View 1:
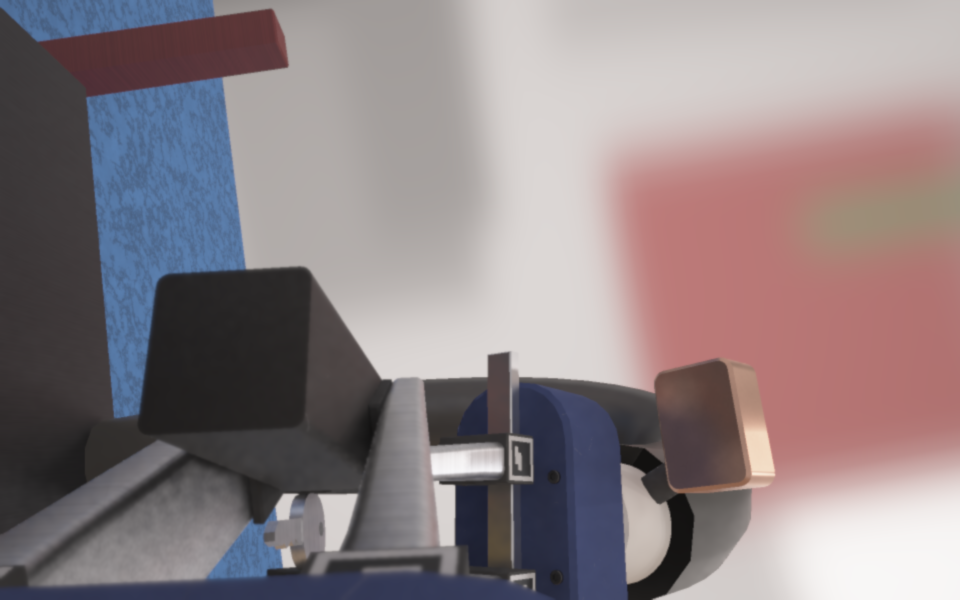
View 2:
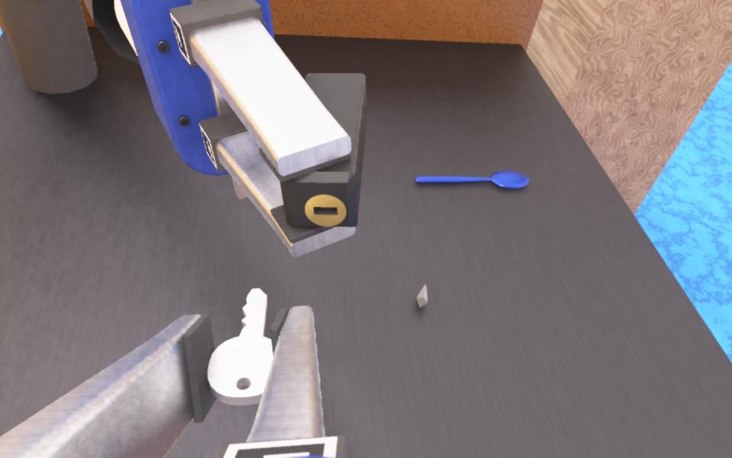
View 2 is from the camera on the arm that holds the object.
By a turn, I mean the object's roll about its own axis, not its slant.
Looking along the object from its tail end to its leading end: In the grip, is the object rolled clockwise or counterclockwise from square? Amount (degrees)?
6.1 deg clockwise
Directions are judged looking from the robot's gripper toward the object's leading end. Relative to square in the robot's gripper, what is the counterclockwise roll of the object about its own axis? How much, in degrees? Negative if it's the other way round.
-6.1
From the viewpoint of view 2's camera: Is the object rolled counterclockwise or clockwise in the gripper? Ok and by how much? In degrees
6.1 deg clockwise
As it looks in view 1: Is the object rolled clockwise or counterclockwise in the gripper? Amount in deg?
6.1 deg counterclockwise
